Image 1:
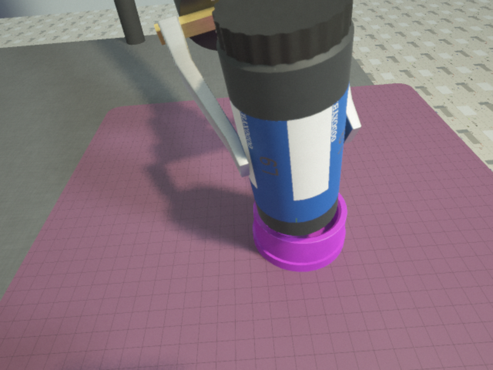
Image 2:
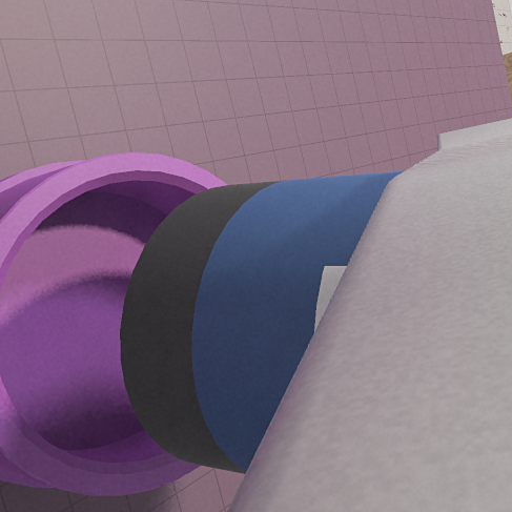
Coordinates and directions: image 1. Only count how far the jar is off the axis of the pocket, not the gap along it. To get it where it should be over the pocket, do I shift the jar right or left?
right
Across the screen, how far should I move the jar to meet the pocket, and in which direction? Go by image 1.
2.5 mm to the right
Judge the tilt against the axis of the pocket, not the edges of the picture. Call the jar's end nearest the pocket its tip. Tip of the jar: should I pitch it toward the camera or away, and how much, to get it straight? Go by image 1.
Toward, 10°
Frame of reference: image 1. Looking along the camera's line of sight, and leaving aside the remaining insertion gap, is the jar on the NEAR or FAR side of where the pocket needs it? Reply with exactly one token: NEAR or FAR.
NEAR
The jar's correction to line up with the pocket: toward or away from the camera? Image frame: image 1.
Away
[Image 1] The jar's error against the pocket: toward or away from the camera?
Toward
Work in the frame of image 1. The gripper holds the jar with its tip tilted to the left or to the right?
The tip is tilted to the right.
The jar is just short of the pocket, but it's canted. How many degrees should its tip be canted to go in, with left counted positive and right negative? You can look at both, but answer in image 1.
+4°
